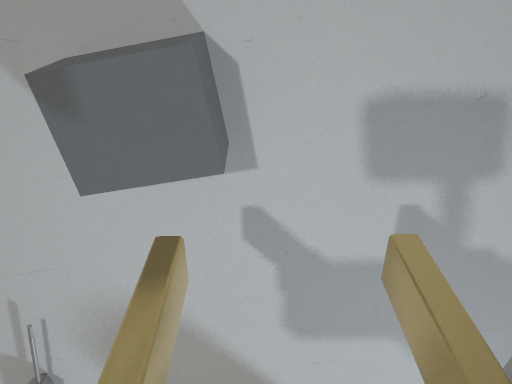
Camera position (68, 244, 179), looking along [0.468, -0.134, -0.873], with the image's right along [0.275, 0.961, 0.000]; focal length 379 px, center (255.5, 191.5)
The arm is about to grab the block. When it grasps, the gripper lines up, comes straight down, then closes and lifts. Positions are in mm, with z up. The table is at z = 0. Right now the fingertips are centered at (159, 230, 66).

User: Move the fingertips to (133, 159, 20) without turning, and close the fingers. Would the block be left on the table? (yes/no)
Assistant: yes

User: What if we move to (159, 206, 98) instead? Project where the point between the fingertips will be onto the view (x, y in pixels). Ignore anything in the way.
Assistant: (218, 337)

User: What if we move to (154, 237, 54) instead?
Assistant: (297, 223)
